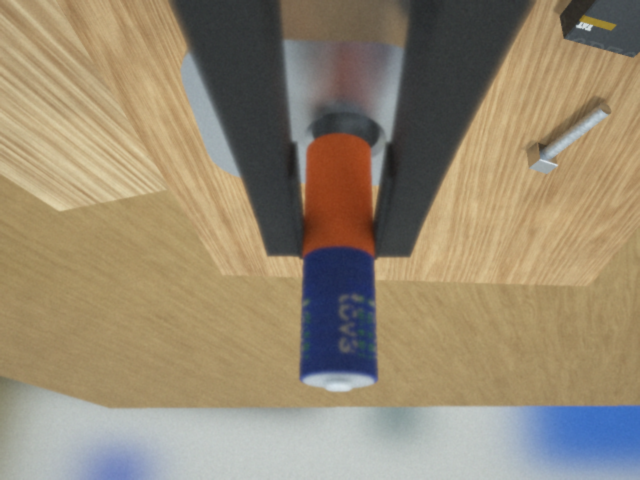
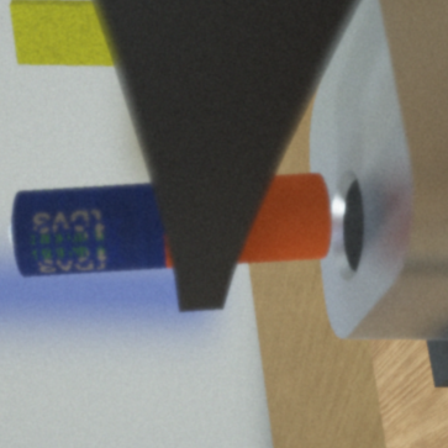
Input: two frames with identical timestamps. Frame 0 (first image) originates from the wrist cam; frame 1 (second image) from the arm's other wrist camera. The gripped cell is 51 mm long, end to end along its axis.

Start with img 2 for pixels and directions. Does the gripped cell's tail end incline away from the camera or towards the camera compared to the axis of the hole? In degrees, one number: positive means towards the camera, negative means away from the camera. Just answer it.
-1
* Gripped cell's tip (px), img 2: [322, 215]
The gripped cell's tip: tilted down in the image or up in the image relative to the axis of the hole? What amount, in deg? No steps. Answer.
4° up
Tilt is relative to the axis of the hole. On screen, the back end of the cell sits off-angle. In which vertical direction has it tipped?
Down
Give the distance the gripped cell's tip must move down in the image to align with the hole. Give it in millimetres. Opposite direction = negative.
+1.6
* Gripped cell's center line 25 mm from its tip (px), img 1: [338, 255]
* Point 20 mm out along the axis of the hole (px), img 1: [340, 215]
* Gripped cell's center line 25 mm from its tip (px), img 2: [171, 224]
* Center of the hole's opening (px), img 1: [345, 139]
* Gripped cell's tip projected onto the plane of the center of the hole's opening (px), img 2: [347, 215]
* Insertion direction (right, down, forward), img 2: [1.00, 0.01, 0.02]
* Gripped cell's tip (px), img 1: [338, 151]
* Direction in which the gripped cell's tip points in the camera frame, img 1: [0.02, -0.90, 0.44]
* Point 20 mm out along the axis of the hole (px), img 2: [226, 224]
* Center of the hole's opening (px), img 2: [346, 225]
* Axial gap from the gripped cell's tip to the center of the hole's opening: 4.2 mm
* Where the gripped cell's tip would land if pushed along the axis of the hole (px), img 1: [339, 136]
